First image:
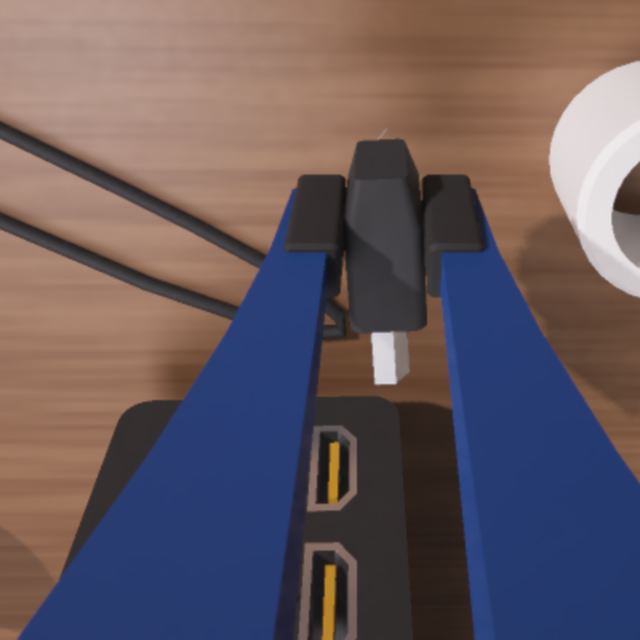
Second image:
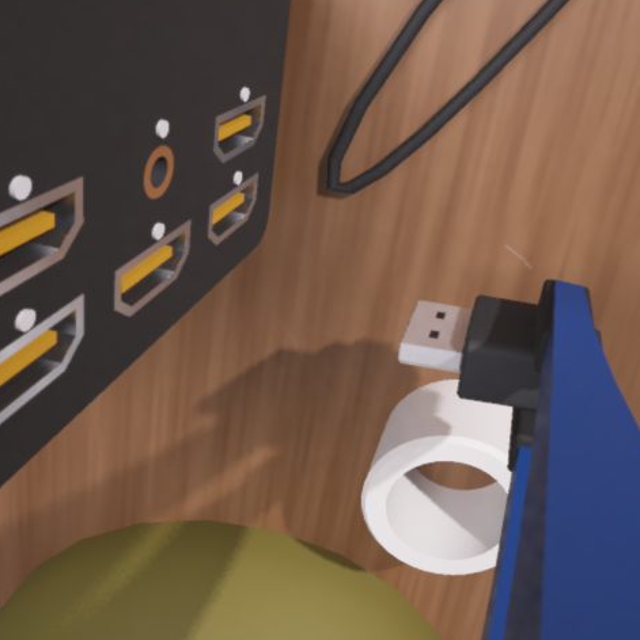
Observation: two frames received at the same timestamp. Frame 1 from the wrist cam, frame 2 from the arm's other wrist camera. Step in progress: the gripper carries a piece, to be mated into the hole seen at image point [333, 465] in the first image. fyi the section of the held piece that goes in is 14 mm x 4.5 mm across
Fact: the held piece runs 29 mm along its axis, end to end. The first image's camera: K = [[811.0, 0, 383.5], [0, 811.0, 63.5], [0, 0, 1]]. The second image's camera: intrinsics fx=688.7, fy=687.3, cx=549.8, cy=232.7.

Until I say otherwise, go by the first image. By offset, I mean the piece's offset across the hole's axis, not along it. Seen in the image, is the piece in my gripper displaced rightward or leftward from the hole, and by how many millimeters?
Rightward, 9 mm
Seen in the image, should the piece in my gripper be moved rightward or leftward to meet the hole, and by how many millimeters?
Leftward, 9 mm
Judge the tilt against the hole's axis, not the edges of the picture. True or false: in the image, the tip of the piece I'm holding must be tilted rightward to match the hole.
False
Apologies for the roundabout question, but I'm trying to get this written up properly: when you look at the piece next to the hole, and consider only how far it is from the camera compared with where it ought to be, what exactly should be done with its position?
Move it farther from the camera
